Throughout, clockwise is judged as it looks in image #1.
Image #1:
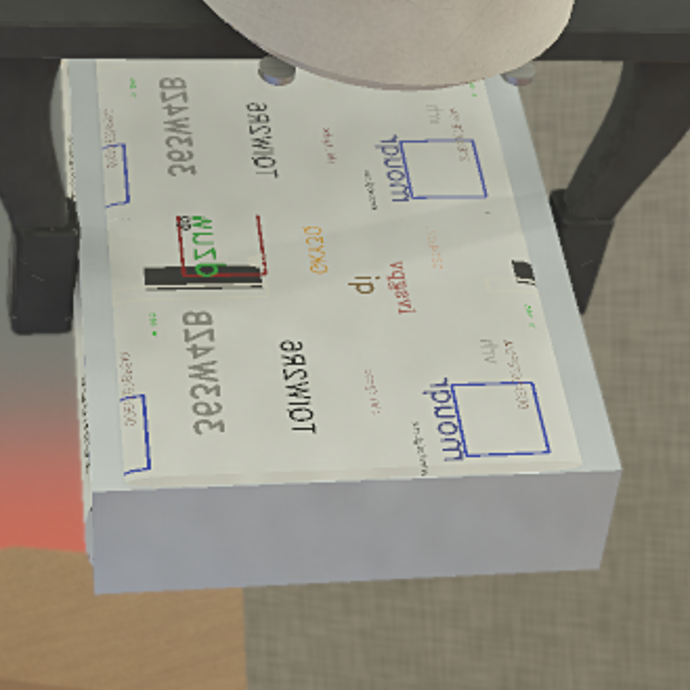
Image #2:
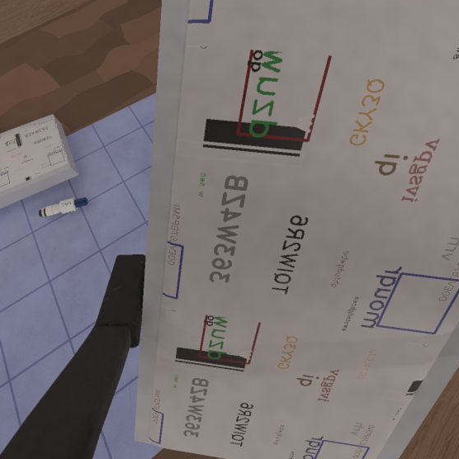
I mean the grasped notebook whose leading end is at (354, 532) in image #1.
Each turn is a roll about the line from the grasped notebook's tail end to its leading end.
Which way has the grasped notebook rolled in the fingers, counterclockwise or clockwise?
Counterclockwise

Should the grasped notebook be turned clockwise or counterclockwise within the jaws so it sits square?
Clockwise
